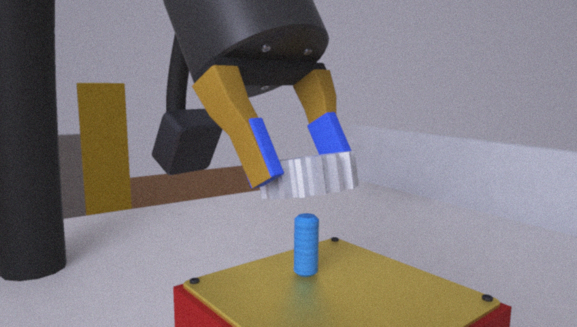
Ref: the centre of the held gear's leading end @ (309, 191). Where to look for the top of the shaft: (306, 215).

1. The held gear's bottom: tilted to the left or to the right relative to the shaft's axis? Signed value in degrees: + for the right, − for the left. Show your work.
Bottom at (309, 191)
10 mm back along its center line: (307, 173)
If it were straight, that would be at (310, 173)
The difference has a component of 2.6 px to the left
At about 1.82 px/mm, that's 2.6 / 1.82 = 1.4 mm
Its upper end leans asin(1.4 / 10) = 8° that way, so its bottom points to the right
Answer: 8
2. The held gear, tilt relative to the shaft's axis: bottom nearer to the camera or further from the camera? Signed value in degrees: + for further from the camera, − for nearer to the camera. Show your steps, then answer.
If it were straight, the held gear would be seen about 76° from end-on
It's seen about 85° from end-on
Its upper end leans 85 - 76 = 9° further from the camera, so its bottom points nearer to the camera
Answer: -9
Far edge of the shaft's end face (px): (306, 213)
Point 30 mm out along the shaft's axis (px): (307, 162)
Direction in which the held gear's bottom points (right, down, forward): [0.13, 0.99, 0.03]
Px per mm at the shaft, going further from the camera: 0.5
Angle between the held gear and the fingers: 19°
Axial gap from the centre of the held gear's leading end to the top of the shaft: 13.2 mm
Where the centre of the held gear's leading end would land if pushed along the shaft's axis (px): (309, 214)
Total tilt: 12°
